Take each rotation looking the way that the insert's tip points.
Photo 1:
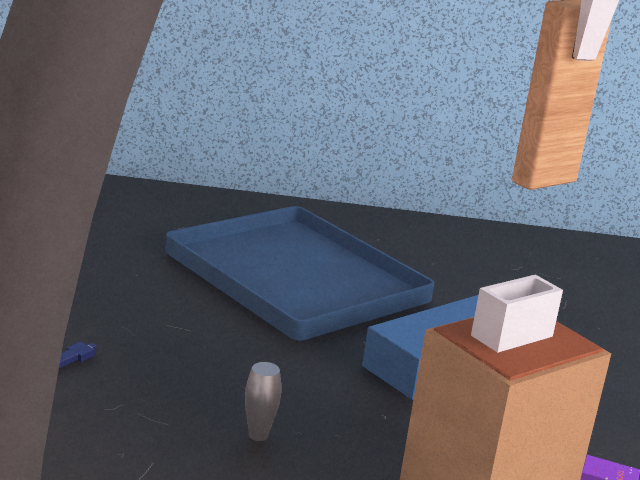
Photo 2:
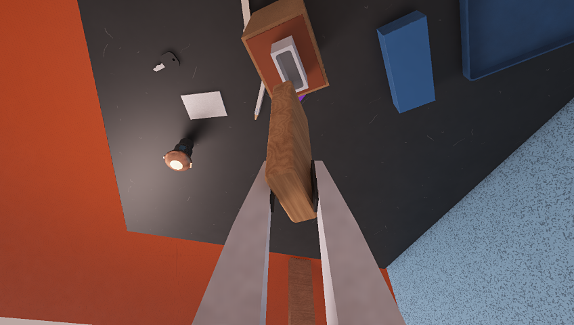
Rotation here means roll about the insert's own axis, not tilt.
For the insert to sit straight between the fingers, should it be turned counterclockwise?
No
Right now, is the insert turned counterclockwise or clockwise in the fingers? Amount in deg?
22° counterclockwise
